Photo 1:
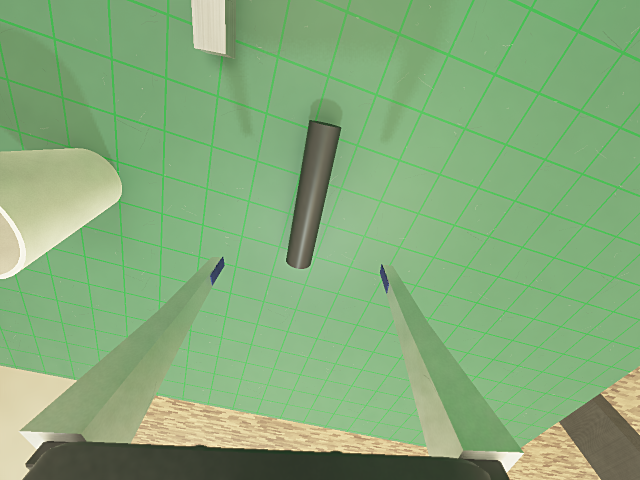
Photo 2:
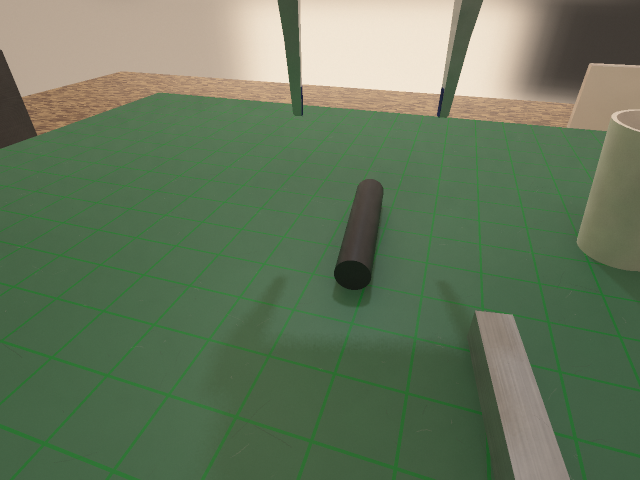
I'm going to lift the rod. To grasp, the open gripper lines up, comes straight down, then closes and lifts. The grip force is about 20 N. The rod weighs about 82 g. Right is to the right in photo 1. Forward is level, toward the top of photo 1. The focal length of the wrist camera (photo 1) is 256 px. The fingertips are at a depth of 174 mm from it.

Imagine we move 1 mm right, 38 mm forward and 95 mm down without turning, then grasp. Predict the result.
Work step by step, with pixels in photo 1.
Open fingertips: [253, 171] and [367, 176]
Their height above the table: 16 mm
Way in: clear.
The fingers overlap it by 12 mm from their tips.
Width at the pads: 28 mm
Once gripped, the pads press on it about 10° from head-on.
Weight: about 82 g
Center of mass: [310, 201], 28 mm horizontally from the middle of where it's gripped
The pads can hold that.
Answer: It's held firmly, and lifts cleanly.

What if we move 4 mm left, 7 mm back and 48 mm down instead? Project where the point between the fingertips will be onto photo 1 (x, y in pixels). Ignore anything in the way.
[302, 240]

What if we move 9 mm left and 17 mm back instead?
[290, 284]
